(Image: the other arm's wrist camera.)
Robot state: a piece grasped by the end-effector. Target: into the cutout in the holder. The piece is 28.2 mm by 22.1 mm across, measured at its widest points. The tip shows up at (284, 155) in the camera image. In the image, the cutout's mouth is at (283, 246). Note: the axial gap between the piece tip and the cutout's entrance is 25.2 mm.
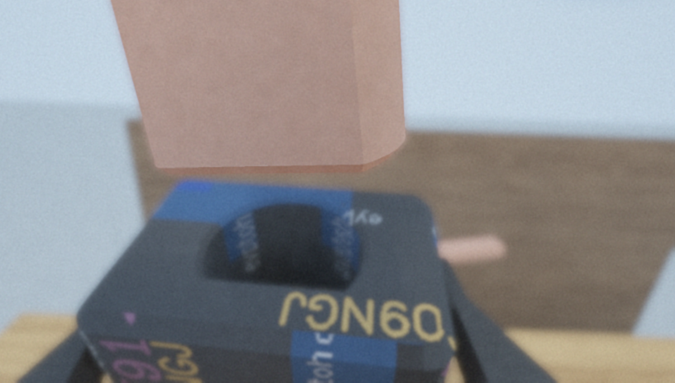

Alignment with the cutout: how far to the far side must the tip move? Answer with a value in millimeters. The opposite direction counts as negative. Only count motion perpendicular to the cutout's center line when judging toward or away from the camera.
11.7
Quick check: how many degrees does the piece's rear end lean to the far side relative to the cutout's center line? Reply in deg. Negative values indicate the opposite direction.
15.7
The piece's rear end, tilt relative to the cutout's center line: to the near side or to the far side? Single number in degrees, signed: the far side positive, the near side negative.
15.7
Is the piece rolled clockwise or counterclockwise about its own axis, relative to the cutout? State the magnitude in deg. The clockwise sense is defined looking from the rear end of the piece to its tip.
Clockwise, 10.4°
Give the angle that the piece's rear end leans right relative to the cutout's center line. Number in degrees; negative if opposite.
-3.8
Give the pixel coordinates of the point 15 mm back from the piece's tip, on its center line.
(262, 16)
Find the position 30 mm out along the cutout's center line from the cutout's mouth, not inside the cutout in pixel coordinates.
(267, 82)
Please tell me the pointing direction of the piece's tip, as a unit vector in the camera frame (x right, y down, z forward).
[0.11, 0.94, 0.33]
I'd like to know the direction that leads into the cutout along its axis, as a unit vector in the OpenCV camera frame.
[0.01, 0.83, 0.56]
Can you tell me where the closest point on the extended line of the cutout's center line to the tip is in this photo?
(270, 115)
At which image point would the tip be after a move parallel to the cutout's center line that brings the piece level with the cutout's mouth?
(296, 297)
